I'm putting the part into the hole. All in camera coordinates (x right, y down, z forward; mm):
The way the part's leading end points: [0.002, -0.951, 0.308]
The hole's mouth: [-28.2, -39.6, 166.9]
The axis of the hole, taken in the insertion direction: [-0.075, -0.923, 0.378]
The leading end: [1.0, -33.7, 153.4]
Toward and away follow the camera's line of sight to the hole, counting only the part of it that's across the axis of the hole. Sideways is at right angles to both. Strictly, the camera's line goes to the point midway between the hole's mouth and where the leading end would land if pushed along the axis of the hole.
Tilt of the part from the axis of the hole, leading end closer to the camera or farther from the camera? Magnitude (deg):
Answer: Closer, 4.5°
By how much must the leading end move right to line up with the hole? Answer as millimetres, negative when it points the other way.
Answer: -27.8
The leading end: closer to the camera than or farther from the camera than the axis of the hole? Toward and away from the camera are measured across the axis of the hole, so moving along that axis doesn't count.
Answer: Closer
